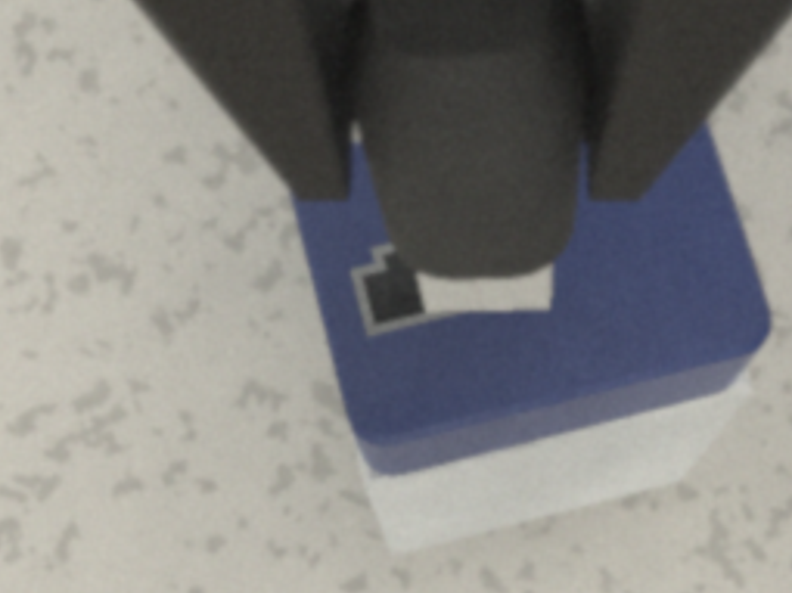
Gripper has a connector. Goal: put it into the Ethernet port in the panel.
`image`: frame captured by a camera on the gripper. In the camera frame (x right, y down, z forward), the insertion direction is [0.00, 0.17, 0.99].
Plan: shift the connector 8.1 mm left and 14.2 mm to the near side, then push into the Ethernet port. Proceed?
No. That move goes the wrong way. Tilt the connector's top 3° right, pivoting on its tip. Roll it 15° counterclockwise, as seen from its top. Shift the connector 8.1 mm left and 14.2 mm to the far side. Then guide it straight in.
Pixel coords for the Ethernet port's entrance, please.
[413, 289]
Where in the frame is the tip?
[487, 277]
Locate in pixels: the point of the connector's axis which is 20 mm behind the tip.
[477, 170]
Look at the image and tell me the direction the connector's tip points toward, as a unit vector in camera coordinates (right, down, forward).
[0.06, 0.15, 0.99]
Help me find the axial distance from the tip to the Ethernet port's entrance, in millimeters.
34.0
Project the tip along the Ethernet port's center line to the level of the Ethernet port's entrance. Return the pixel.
[483, 392]
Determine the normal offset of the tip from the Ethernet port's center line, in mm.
16.3
